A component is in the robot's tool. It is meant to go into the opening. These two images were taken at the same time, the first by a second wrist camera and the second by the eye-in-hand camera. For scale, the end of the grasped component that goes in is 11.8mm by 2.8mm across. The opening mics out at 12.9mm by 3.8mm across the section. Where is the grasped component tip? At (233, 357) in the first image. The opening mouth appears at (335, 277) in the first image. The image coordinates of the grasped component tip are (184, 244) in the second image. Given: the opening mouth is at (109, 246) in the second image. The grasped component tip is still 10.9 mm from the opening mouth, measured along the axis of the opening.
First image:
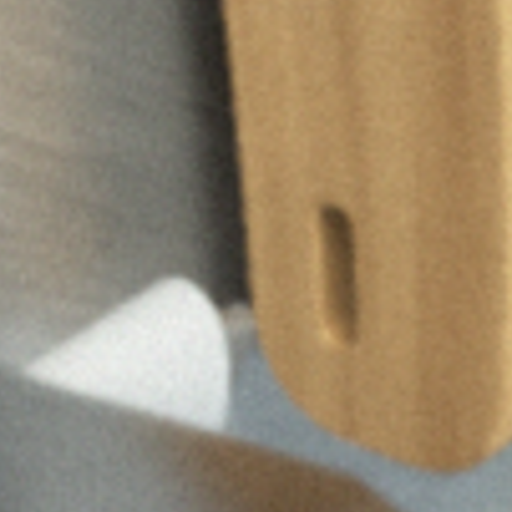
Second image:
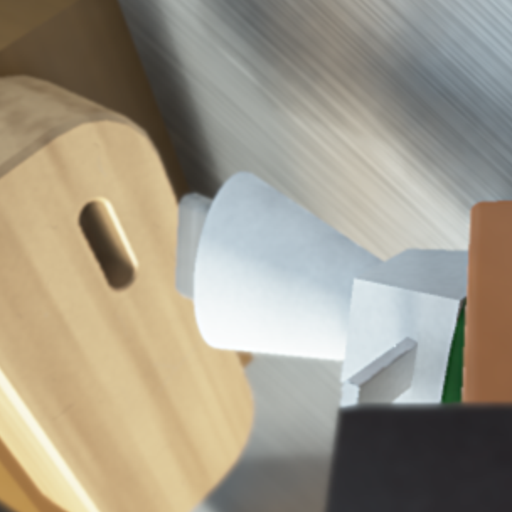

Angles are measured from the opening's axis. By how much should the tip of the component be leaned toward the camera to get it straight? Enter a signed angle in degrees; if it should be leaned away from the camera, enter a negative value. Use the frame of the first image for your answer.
-6°

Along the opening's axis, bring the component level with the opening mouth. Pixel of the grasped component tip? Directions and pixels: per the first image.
(316, 313)

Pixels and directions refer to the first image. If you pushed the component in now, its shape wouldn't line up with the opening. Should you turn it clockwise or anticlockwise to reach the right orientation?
Turn it anticlockwise.

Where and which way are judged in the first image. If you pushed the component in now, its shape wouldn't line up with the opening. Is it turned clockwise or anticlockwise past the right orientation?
It's turned clockwise past it.

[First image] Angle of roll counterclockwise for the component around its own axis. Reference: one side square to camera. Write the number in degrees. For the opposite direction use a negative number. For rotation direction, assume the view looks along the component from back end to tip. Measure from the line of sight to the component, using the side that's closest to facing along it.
32

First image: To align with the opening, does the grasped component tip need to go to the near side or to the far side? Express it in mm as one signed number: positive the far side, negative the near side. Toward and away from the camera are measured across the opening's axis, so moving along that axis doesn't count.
-4.1

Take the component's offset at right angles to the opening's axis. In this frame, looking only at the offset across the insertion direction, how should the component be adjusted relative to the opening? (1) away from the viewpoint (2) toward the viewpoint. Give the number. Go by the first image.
2

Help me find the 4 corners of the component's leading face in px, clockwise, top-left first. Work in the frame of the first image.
(240, 299), (259, 321), (225, 411), (207, 389)

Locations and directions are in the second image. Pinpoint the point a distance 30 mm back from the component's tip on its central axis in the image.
(434, 334)

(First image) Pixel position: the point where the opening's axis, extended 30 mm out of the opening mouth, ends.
(74, 410)

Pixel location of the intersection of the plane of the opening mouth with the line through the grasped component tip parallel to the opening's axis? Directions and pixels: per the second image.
(113, 208)

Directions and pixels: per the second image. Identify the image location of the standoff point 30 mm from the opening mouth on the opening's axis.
(316, 354)

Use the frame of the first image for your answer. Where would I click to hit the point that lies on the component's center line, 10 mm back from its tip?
(135, 394)

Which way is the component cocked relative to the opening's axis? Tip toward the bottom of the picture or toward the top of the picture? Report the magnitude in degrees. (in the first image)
Down, 6°

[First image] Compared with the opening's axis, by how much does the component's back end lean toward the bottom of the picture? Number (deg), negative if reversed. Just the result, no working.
-6
